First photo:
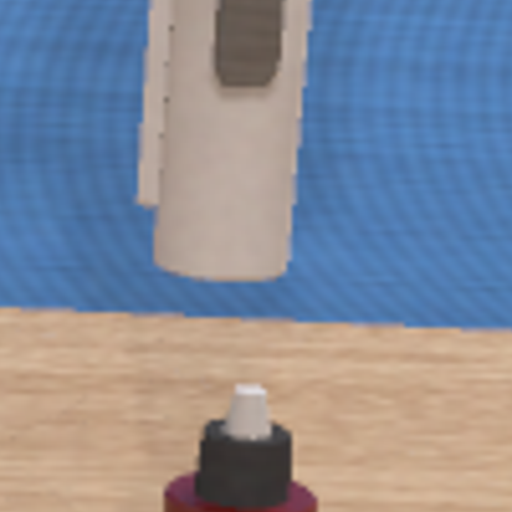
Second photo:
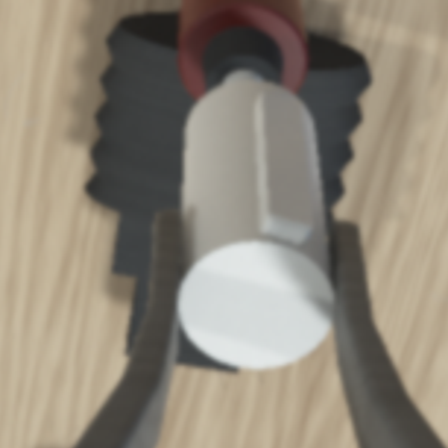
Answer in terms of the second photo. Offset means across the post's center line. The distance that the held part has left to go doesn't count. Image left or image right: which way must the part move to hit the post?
Image left
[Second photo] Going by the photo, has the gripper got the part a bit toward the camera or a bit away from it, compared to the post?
A bit toward the camera, 5.1 mm.
